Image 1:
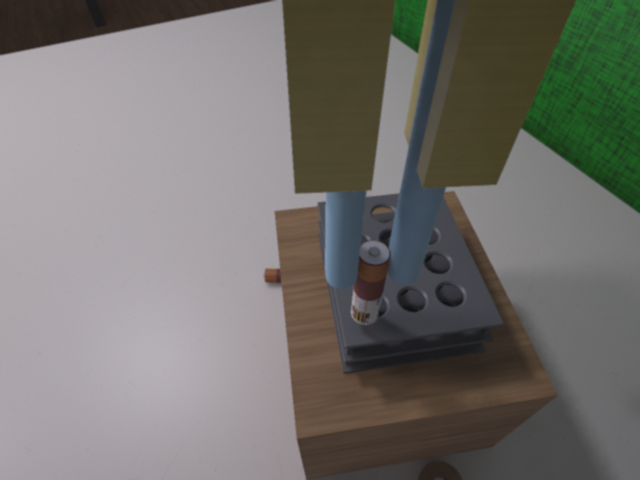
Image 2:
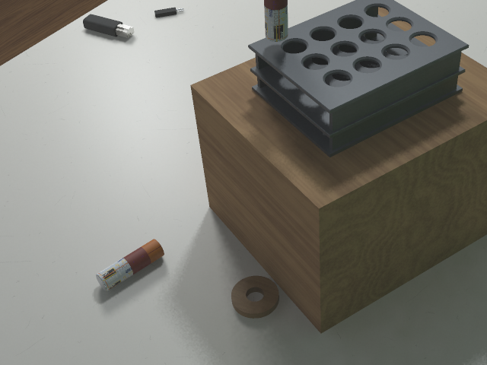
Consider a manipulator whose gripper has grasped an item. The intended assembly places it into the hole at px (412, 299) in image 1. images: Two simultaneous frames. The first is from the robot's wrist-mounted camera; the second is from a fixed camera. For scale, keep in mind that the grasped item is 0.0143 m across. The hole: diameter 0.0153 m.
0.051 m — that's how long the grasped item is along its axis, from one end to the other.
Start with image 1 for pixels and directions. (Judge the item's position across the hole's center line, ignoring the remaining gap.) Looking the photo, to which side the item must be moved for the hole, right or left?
Right

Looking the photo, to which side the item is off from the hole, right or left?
Left

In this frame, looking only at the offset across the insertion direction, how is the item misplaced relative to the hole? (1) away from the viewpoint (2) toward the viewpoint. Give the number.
2

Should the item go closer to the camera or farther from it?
Farther
